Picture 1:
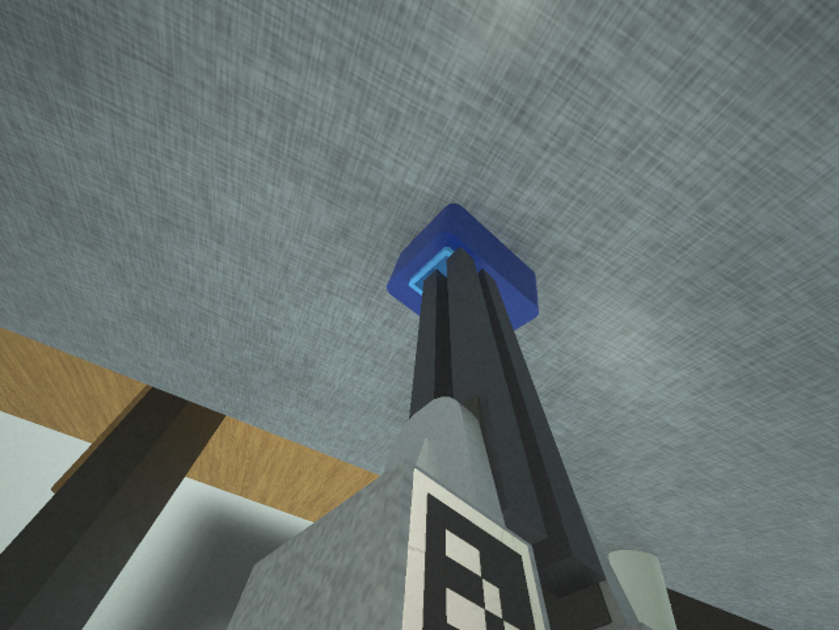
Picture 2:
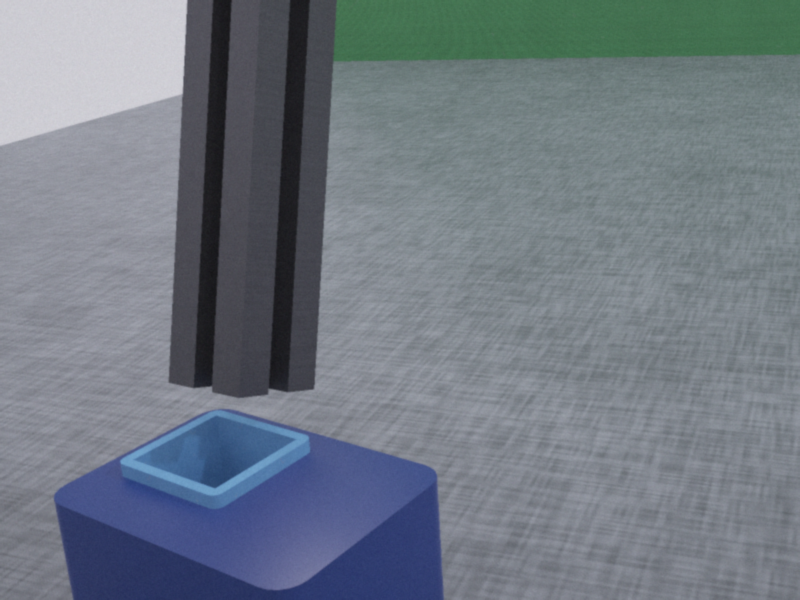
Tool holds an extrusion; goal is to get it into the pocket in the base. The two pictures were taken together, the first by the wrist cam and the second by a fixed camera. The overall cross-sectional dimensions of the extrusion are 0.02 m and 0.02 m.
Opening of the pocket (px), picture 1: (448, 285)
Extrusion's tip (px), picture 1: (459, 280)
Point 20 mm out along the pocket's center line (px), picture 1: (441, 316)
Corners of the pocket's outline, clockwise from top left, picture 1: (413, 284), (446, 255), (484, 286), (449, 312)
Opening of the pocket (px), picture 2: (215, 449)
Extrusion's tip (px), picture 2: (242, 386)
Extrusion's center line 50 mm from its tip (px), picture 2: (255, 128)
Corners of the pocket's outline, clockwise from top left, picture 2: (133, 459), (216, 415), (296, 439), (215, 488)
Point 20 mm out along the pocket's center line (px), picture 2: (202, 351)
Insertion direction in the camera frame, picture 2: [0.06, 0.94, 0.33]
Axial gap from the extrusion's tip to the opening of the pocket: 8 mm
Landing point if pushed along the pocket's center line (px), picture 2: (246, 425)
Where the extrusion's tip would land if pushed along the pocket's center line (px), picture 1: (461, 268)
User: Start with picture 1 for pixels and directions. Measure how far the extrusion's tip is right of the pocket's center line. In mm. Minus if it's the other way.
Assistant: 4
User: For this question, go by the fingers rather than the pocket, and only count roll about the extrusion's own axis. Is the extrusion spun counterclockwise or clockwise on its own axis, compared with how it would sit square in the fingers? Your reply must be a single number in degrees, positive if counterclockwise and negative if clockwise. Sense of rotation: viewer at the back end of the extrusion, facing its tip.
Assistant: 0
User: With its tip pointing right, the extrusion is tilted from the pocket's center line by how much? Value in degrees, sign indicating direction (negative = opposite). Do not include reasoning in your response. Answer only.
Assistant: -6
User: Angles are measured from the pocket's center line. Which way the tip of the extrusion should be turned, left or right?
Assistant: It should be turned to the right.
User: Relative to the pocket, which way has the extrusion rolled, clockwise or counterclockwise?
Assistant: Clockwise
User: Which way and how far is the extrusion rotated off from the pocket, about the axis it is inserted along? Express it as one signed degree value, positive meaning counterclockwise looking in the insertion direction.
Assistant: -3°
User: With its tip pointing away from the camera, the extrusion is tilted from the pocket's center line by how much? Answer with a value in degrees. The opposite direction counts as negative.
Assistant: 16
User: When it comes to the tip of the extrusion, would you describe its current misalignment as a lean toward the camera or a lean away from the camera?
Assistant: Away
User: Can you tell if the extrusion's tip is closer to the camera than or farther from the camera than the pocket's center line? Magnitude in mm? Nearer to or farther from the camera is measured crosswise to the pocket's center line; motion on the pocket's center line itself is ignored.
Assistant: Closer, 10 mm
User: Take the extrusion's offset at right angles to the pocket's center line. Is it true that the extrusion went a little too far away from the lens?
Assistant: No
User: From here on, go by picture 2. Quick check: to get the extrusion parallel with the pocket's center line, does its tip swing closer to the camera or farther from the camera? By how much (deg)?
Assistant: Farther, 14°
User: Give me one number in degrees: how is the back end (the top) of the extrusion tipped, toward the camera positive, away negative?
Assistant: -14°
